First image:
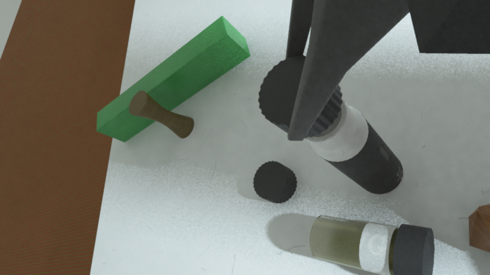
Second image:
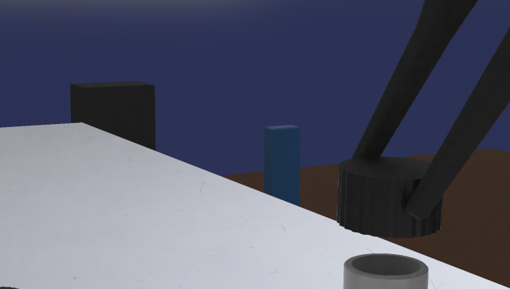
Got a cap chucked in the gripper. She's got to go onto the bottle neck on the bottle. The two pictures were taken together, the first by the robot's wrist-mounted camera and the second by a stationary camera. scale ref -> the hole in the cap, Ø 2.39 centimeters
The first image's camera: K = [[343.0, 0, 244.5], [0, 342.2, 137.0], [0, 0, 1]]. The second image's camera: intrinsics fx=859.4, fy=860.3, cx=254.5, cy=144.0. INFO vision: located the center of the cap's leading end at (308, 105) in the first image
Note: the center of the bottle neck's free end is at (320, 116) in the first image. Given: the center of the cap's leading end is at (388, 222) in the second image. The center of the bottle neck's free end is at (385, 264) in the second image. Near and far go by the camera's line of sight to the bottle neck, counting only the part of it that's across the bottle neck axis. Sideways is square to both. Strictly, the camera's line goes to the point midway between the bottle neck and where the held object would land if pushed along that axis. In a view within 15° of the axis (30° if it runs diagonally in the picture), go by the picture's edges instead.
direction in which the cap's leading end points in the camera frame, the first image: [0.58, 0.31, 0.75]
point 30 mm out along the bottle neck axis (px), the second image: (389, 157)
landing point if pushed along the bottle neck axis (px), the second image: (387, 265)
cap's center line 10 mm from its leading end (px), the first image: (296, 95)
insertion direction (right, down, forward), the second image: [-0.01, 0.99, 0.16]
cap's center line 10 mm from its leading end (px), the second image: (390, 187)
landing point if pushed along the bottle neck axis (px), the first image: (320, 116)
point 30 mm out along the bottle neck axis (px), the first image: (286, 84)
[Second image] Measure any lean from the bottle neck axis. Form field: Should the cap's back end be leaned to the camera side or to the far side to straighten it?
The back end should be leaned 2° to the far side.
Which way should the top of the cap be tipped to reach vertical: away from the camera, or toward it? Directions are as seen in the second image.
away
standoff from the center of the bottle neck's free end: 12 mm
